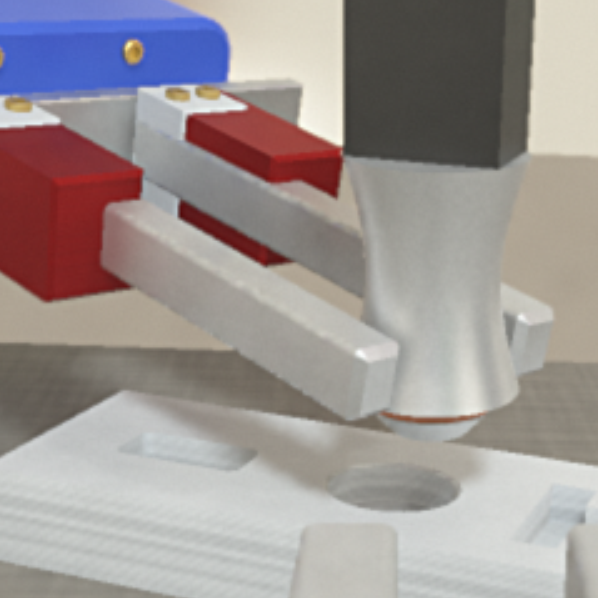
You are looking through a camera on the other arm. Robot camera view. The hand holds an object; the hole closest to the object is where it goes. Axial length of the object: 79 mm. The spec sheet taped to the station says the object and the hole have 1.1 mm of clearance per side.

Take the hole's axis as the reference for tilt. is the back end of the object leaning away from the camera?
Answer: no

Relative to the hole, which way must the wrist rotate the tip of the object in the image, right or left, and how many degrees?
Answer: Left, 1.7 degrees

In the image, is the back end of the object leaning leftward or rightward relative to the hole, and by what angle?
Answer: Leftward, 1.7°

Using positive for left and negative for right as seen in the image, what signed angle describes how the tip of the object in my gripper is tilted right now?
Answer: -1.7°

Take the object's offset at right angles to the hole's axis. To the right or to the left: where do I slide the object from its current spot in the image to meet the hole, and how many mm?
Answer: To the left, 6.0 mm

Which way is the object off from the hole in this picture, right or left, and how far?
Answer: Right, 6.0 mm

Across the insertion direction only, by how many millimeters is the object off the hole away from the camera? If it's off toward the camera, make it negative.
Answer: -10.3 mm

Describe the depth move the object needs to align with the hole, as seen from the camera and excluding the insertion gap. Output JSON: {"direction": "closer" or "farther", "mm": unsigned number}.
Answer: {"direction": "farther", "mm": 10.3}

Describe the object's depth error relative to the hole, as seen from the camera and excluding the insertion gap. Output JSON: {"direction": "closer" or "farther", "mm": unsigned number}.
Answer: {"direction": "closer", "mm": 10.3}
